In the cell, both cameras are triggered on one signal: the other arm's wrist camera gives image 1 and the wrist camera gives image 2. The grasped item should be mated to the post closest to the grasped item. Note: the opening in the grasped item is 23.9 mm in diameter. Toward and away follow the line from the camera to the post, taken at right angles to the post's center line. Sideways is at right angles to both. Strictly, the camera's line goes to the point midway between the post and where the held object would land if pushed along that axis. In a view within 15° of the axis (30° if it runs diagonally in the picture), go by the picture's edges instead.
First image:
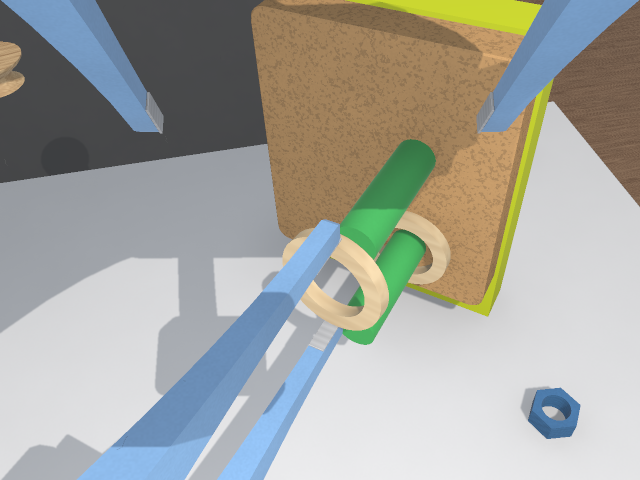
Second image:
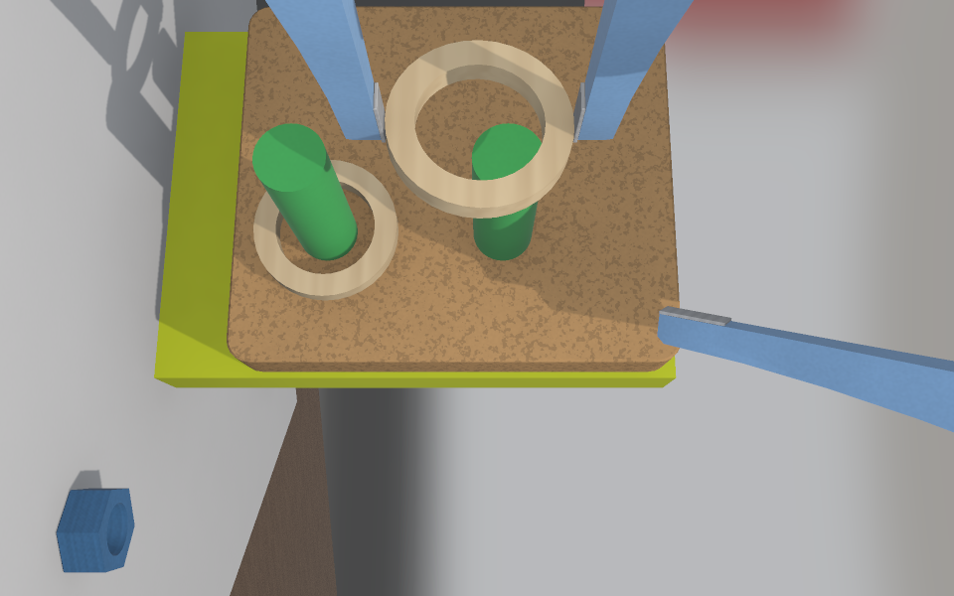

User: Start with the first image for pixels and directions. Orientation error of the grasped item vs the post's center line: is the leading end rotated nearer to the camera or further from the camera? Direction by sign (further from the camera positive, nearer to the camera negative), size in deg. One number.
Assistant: 1

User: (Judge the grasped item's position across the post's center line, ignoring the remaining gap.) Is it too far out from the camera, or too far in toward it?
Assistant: Too far out from the camera, 5.8 mm.

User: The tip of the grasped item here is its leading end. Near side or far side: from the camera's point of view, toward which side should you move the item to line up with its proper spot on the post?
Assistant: Near side

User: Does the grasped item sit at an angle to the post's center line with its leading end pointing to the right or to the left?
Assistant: right

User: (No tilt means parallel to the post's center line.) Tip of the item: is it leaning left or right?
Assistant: Right.

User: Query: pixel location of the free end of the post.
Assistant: (354, 245)

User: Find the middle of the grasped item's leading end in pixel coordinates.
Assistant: (338, 275)

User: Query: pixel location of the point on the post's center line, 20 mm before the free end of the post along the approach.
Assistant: (321, 291)

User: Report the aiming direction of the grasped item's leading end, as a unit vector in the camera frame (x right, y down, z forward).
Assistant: [0.56, -0.57, 0.60]

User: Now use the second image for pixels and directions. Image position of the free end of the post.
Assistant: (508, 157)

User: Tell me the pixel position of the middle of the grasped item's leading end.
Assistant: (478, 134)

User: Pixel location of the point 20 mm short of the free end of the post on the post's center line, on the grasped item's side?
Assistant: (512, 111)

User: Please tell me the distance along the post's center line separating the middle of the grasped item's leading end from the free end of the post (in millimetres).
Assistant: 8.2 mm

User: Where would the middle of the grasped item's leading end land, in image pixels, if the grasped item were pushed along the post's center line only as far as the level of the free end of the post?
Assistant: (478, 151)

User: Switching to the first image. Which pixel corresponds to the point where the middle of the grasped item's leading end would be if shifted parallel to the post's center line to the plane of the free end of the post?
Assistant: (351, 257)

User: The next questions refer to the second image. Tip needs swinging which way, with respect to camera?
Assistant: Away from the camera.

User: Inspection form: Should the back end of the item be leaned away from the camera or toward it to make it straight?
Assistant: The back end should be leaned 5° toward the camera.

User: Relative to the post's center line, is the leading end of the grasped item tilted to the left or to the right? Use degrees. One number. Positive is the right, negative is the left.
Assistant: -3

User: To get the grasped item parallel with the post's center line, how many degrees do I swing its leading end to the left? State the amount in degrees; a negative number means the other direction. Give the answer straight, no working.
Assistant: -3
